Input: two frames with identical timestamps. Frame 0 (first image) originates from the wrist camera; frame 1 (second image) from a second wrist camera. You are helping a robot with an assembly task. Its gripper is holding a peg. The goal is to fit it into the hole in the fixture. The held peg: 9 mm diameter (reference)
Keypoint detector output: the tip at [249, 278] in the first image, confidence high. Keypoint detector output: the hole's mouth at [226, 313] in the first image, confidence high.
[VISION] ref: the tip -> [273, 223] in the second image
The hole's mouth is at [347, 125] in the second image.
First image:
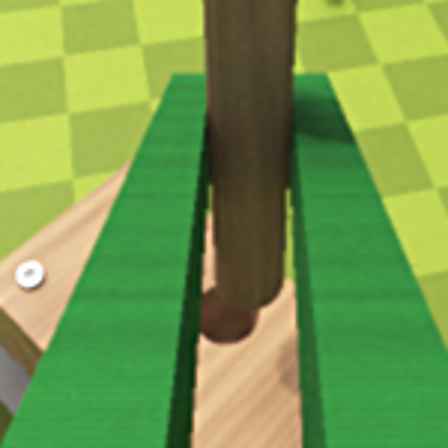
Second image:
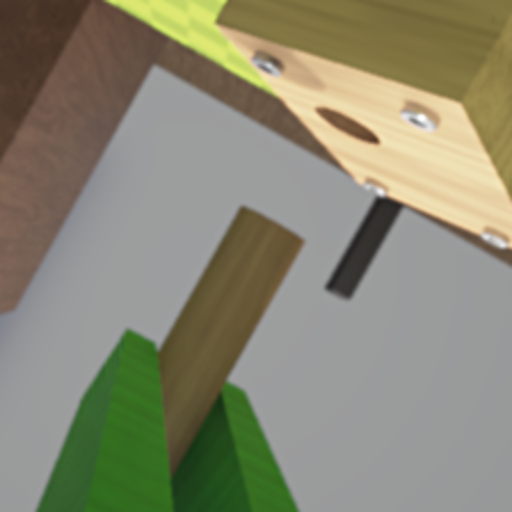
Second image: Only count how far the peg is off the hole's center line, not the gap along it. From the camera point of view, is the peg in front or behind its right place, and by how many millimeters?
In front, 5 mm

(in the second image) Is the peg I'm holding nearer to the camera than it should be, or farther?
It's nearer than it should be.
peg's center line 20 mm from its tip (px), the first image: [249, 181]
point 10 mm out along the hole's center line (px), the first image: [225, 274]
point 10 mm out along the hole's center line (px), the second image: [308, 194]
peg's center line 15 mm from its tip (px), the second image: [211, 331]
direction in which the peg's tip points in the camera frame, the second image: [0.49, -0.87, -0.01]
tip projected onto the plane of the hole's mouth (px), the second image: [337, 109]
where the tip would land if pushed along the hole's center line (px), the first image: [249, 340]
